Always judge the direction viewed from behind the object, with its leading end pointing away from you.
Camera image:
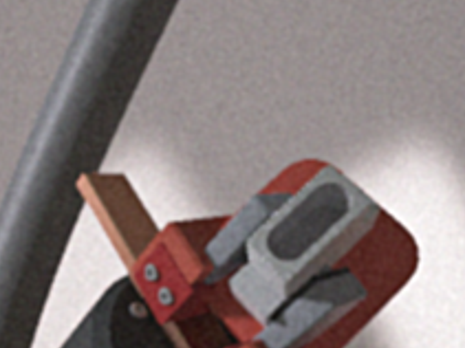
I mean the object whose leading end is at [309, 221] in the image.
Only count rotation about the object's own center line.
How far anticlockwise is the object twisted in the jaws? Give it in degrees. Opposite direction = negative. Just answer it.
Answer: -11
